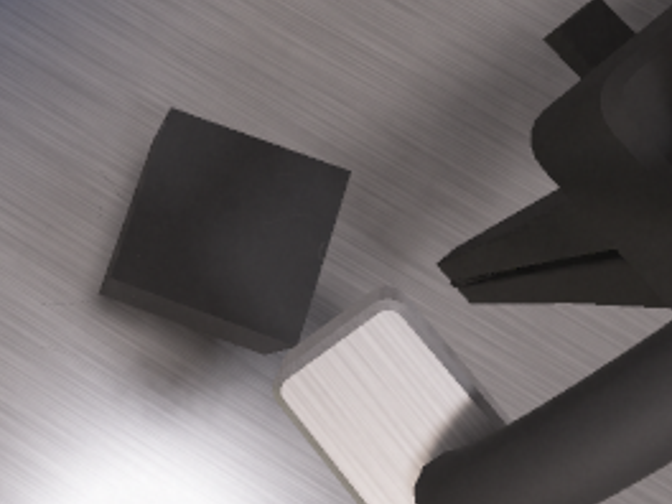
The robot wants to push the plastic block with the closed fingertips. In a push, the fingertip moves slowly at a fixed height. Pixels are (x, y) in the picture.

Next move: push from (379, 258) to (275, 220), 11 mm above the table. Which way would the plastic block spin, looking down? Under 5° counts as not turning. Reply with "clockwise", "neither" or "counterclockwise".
counterclockwise
